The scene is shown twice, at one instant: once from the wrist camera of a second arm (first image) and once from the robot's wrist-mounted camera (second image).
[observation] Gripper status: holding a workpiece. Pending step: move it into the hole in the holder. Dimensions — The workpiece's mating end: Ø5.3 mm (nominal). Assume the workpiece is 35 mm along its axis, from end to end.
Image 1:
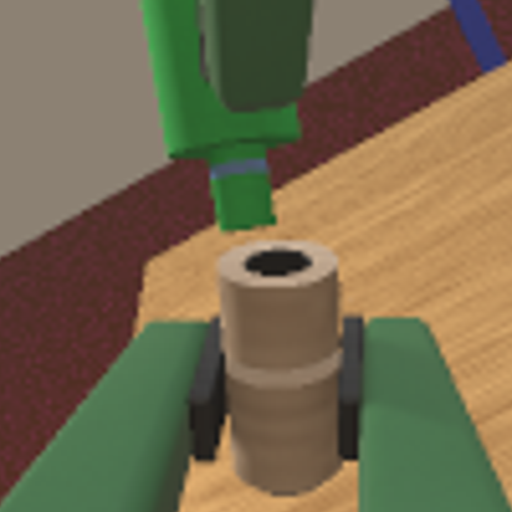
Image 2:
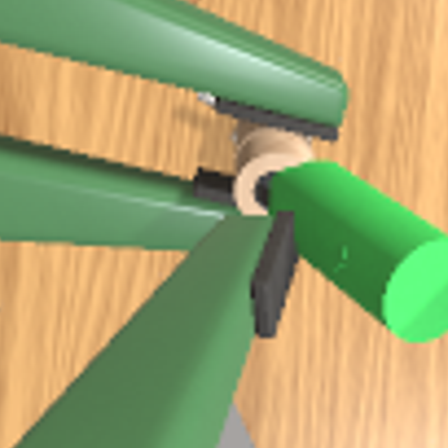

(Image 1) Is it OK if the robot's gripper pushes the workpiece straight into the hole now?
No. Tilt the workpiece's back end 6° right and 24° to the near side, pivoting on its tip. Shift the workpiece 2.5 mm right and 0.8 mm to the near side. Then push it straight in.
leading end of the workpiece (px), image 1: (248, 228)
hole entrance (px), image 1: (277, 262)
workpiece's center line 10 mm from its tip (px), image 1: (230, 120)
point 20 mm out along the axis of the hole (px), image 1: (266, 47)
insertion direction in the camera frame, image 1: [0.00, 0.88, 0.47]
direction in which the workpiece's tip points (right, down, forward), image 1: [0.15, 0.98, 0.09]
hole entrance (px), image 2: (277, 192)
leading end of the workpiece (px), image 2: (286, 185)
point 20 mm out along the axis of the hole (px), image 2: (282, 261)
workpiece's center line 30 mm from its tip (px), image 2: (407, 273)
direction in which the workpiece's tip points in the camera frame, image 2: [-0.59, -0.38, 0.71]
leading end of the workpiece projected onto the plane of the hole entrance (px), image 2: (285, 176)
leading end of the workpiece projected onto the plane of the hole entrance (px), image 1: (250, 260)
